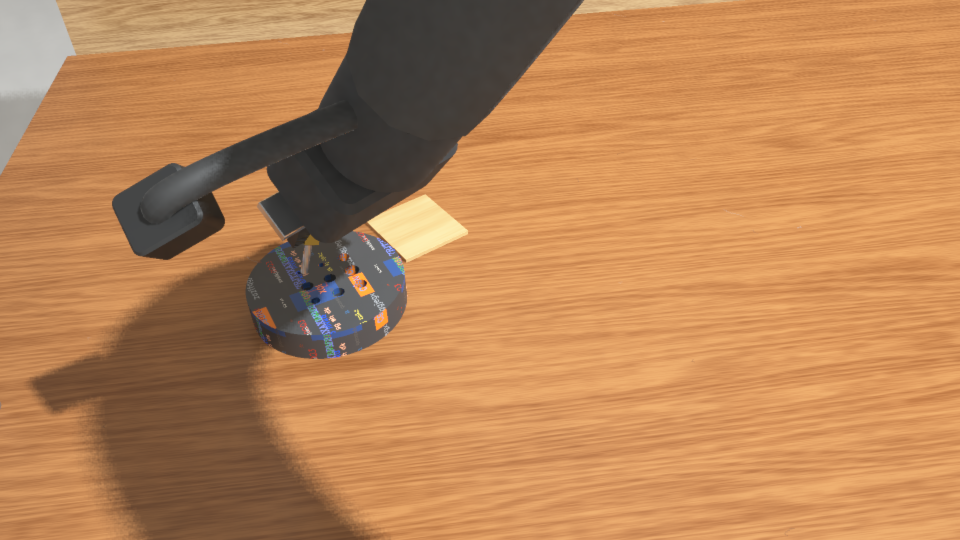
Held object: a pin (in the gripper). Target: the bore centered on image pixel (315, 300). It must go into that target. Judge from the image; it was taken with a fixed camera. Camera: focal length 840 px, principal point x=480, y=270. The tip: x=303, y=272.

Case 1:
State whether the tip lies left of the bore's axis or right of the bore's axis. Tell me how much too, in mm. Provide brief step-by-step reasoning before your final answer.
Tip at x=303, y=272, bore at x=315, y=300
Gap along the axis ≈ 19.7 mm
Pushed straight in, it lands at x=308, y=294
Its miss has a component of 5.3 px left
Scale that way ≈ 1.53 px/mm
Offset = 5.3 / 1.53 = 3.5 mm
=> left, 3.5 mm
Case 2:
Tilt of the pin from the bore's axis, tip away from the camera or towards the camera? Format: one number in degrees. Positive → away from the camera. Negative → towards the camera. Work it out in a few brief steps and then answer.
If it were straight, the pin would be seen about 51° from end-on
It's seen about 61° from end-on
Its tail end leans 61 - 51 = 10° away from the camera, so its tip points towards the camera
=> -10
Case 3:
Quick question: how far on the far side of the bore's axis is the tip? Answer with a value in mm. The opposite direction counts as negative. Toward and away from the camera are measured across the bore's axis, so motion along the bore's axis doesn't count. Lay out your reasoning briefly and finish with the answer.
Tip at x=303, y=272, bore at x=315, y=300
Gap along the axis ≈ 19.7 mm
Pushed straight in, it lands at x=308, y=294
Its miss has a component of 6.8 px away from the camera
Scale that way ≈ 0.98 px/mm
Offset = 6.8 / 0.98 = 6.9 mm
=> 6.9
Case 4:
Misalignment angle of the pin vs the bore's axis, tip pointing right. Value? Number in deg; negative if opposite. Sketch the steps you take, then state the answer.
Tip at x=303, y=272
20 mm back along its center line: x=308, y=245
If it were straight, that would be at x=298, y=249
The difference has a component of 10.3 px right
At about 1.59 px/mm, that's 10.3 / 1.59 = 6.5 mm
Its tail end leans asin(6.5 / 20) = 19° that way, so its tip points left
=> -19
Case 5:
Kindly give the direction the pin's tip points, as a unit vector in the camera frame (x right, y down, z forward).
[-0.24, 0.87, 0.44]
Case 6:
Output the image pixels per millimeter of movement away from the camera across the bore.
1.0
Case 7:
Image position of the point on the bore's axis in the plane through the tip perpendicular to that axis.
x=310, y=278
